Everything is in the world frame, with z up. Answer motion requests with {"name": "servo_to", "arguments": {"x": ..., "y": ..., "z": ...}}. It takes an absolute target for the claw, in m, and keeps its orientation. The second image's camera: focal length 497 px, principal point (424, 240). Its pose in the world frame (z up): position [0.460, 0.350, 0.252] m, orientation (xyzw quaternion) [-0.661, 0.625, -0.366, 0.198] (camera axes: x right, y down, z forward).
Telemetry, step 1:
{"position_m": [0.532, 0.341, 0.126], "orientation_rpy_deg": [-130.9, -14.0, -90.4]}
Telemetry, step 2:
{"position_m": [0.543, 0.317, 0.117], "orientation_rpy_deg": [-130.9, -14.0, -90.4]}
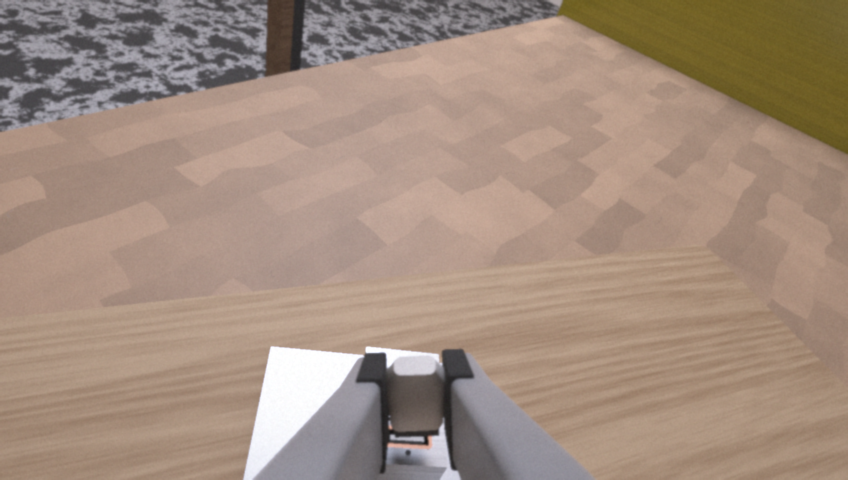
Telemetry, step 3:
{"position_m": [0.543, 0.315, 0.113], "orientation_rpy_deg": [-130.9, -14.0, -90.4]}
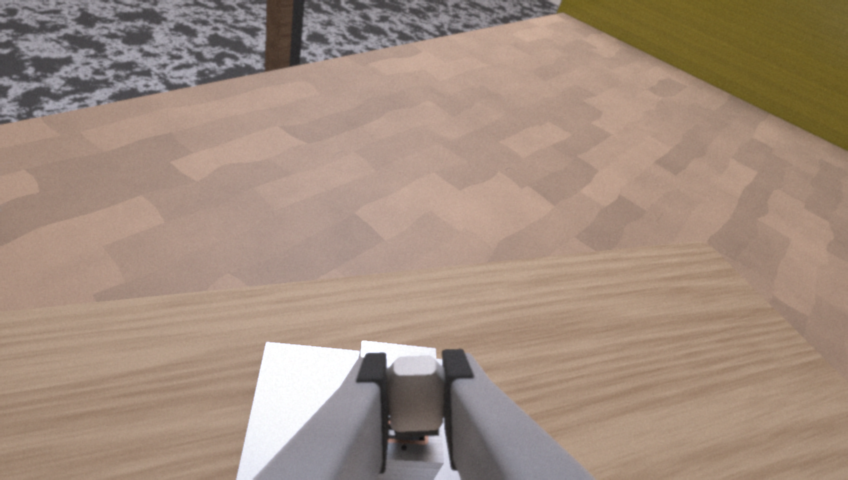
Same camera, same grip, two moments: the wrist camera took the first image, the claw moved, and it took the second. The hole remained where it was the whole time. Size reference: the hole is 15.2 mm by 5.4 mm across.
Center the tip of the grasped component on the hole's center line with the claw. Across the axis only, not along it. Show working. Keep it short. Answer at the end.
Now at [0.543, 0.315, 0.113]
Move by [0.001, 0.004, 0.000]
x: 0.543 + 0.001 = 0.544
y: 0.315 + 0.004 = 0.319
z: 0.113 + 0.000 = 0.113
Answer: {"name": "servo_to", "arguments": {"x": 0.544, "y": 0.319, "z": 0.113}}

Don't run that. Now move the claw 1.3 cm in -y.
{"name": "servo_to", "arguments": {"x": 0.543, "y": 0.302, "z": 0.113}}
